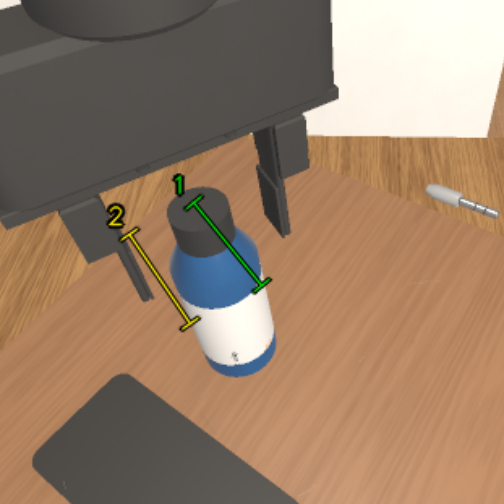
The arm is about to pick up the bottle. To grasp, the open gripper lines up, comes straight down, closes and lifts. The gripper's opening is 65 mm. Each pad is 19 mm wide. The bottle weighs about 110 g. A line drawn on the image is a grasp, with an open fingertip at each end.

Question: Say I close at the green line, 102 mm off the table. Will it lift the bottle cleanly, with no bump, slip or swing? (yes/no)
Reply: yes
